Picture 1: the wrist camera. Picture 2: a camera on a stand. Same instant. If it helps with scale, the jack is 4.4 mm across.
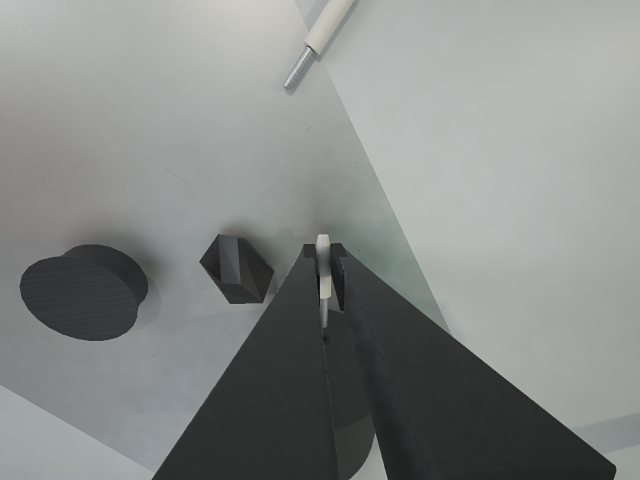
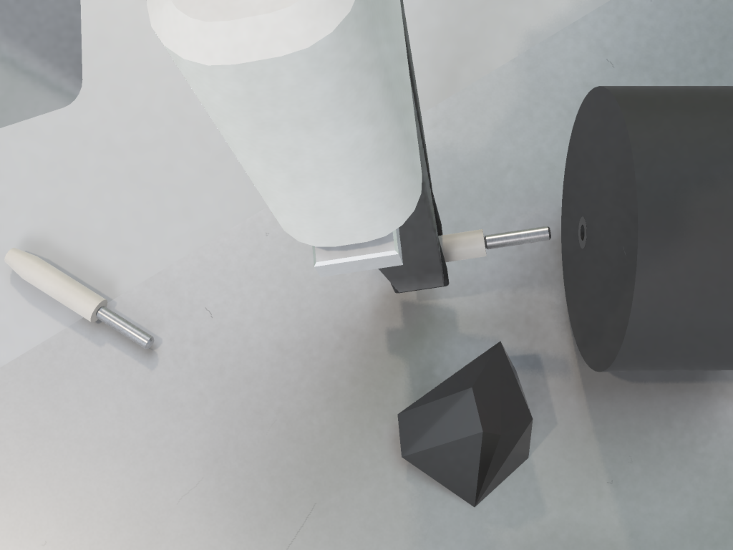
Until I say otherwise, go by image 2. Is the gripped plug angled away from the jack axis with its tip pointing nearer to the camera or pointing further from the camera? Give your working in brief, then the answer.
If it were straight, the gripped plug would be seen about 77° from end-on
It's seen about 87° from end-on
Its tail end leans 87 - 77 = 10° further from the camera, so its tip points nearer to the camera
Answer: Nearer

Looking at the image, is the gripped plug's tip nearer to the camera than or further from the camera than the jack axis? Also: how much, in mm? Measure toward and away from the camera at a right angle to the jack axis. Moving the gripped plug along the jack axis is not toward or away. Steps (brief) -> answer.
Image 2: tip at [550, 232], jack at [582, 232]
Image 1: tip at [323, 326], jack at [322, 338]
Let g be the gap along the axis, d the offset away from image 2's camera, and s the offset downward in image 2
s ≈ 0.0 mm
In image 2 it looks 8.6 mm out along the axis: 0.97 g + 0.25 d = 8.6
In image 1 it looks 6.2 mm out along the axis: 0.71 g + 0.68 d + 0.19 s = 6.2
Solving: g = 8.9 mm, d = -0.2 mm
Answer: 0.2 mm nearer

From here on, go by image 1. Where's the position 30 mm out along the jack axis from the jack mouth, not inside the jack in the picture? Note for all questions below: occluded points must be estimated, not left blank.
[326, 294]

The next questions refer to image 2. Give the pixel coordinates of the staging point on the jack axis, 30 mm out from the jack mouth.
[473, 233]

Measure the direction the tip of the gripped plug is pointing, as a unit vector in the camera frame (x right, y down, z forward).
[0.98, -0.15, -0.13]

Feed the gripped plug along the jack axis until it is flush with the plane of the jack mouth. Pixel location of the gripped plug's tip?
[582, 232]

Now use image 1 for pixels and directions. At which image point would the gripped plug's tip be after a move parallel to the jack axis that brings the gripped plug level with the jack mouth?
[322, 339]

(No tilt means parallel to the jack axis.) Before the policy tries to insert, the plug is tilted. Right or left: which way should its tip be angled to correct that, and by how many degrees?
Left, 5 degrees
